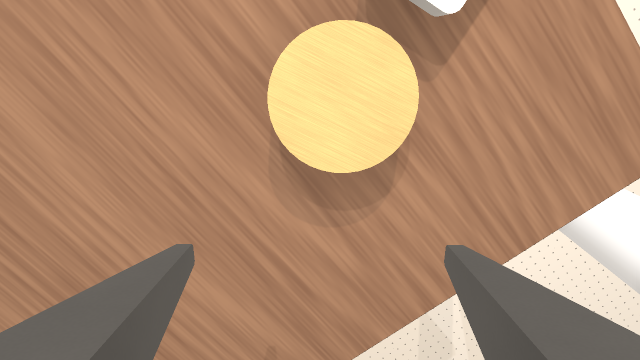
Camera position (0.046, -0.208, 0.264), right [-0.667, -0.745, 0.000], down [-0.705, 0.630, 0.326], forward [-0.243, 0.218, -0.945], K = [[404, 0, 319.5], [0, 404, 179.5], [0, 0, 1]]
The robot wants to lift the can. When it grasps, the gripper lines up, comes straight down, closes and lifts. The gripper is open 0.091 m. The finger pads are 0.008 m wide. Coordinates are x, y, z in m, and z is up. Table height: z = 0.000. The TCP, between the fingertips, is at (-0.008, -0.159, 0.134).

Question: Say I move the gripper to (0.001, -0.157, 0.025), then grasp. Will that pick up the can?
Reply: No
